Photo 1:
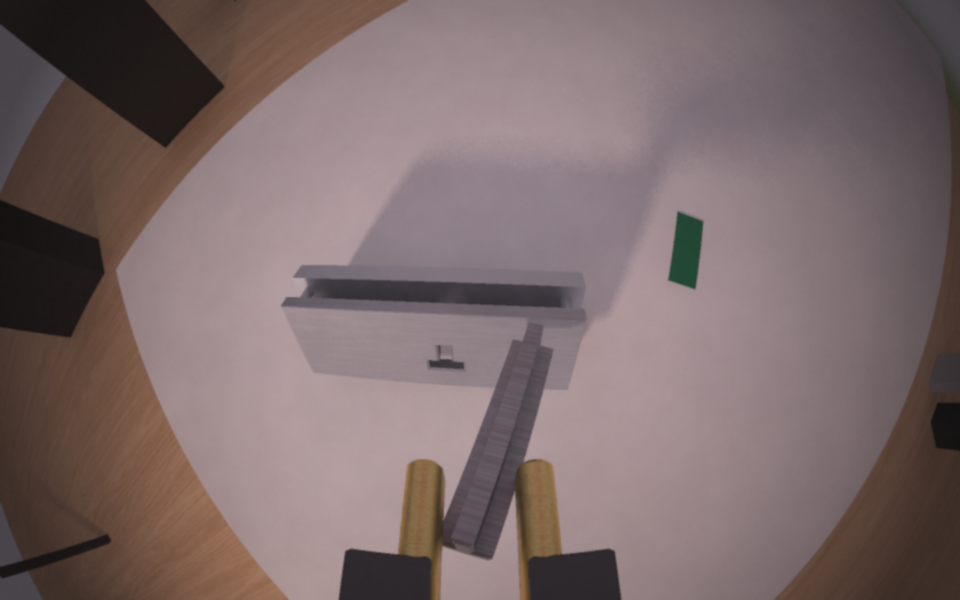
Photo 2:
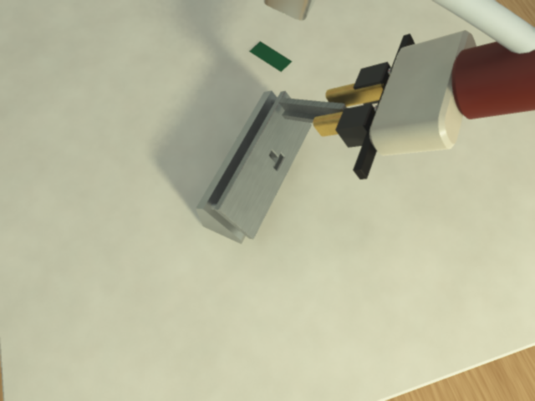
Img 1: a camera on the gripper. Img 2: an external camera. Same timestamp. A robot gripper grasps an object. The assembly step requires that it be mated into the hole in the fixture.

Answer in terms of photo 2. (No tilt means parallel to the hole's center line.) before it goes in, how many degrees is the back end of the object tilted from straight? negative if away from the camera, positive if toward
+9.5°
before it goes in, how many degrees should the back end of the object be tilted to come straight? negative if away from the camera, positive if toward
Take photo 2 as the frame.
-9.5°
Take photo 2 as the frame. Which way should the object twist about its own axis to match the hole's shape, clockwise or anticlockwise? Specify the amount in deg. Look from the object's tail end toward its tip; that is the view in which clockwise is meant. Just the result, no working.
Anticlockwise, 0.7°
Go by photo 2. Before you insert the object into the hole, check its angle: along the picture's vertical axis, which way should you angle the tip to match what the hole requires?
Down
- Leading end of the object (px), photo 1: (534, 337)
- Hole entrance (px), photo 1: (445, 358)
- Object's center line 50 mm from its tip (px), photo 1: (493, 464)
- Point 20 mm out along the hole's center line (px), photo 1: (438, 397)
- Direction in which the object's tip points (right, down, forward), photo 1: [0.31, -0.63, 0.71]
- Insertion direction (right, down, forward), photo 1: [0.07, -0.65, 0.76]
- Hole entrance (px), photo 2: (275, 158)
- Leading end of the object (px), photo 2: (284, 106)
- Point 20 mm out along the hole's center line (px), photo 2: (292, 157)
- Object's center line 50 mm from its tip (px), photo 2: (324, 110)
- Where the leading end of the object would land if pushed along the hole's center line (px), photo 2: (275, 107)
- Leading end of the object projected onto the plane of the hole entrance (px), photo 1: (533, 316)
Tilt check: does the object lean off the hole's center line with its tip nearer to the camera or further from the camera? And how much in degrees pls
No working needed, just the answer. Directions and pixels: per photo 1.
Nearer, 1.3°
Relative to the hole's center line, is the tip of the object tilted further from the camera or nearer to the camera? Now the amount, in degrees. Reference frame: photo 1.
Nearer, 1.3°
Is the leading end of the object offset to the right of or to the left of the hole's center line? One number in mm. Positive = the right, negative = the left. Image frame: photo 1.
33.7
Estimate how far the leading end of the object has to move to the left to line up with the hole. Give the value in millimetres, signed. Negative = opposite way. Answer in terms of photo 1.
33.7
